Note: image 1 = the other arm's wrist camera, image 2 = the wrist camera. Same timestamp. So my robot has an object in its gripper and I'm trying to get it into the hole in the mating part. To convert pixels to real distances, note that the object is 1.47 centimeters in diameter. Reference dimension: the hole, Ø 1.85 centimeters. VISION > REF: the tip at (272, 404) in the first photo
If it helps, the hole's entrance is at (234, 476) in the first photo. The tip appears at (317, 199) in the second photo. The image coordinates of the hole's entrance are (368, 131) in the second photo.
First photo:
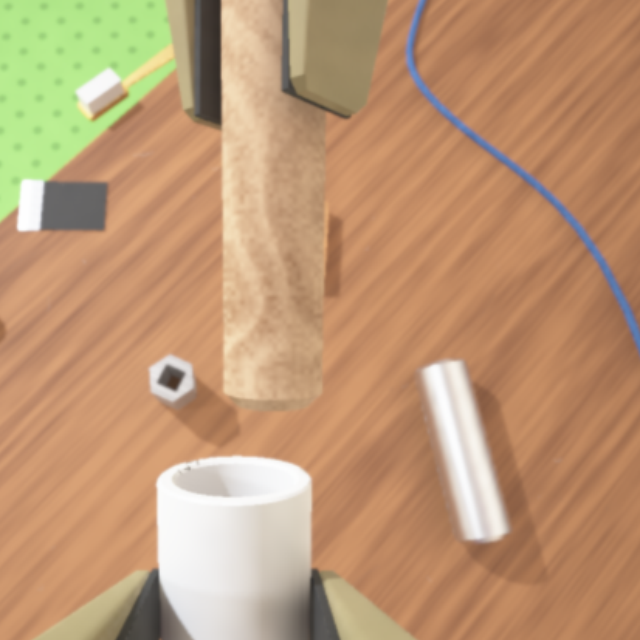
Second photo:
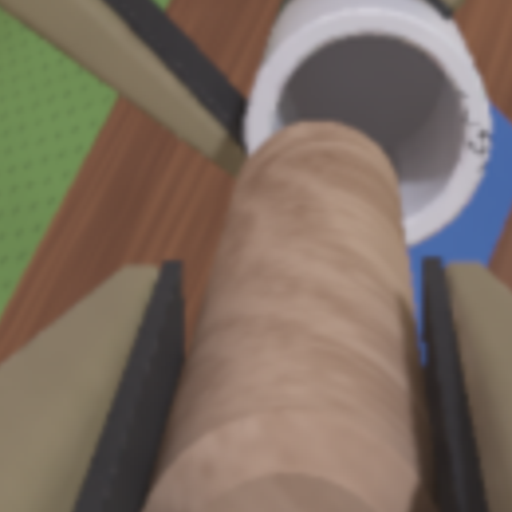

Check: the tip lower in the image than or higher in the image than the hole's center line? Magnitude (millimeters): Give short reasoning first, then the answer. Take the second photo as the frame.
Tip at (317, 199), hole at (368, 131)
Gap along the axis ≈ 11.4 mm
Pushed straight in, it lands at (320, 168)
Its miss has a component of 36.6 px toward the bottom of the picture
Scale that way ≈ 10.47 px/mm
Offset = 36.6 / 10.47 = 3.5 mm
Answer: 3.5 mm lower
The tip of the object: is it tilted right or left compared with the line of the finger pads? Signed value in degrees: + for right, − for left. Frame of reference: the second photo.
0
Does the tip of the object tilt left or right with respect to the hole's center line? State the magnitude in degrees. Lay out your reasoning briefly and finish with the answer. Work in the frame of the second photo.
Tip at (317, 199)
50 mm back along its center line: (299, 436)
If it were straight, that would be at (299, 436)
The difference has a component of 0.0 px left
At about 17.8 px/mm, that's 0.0 / 17.8 = 0.0 mm
Its back end leans asin(0.0 / 50) = 0° that way
Answer: 0 deg
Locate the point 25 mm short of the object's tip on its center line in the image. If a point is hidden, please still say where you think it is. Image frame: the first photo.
(273, 236)
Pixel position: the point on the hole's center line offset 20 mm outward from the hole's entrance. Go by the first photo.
(234, 347)
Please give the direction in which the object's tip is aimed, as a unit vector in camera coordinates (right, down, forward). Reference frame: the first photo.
[0.00, 0.99, 0.12]
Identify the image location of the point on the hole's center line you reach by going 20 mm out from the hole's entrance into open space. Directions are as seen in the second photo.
(371, 185)
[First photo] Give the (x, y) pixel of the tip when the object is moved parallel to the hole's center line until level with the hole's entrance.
(272, 477)
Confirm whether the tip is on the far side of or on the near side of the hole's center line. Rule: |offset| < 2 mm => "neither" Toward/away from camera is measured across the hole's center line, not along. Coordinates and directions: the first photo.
neither
